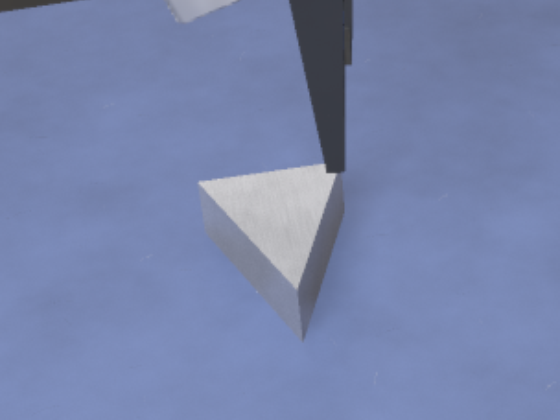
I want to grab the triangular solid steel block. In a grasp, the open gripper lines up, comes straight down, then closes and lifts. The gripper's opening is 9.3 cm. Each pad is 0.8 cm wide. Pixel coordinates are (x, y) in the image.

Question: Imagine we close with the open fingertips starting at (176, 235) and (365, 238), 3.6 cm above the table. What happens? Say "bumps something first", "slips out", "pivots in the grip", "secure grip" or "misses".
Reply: misses
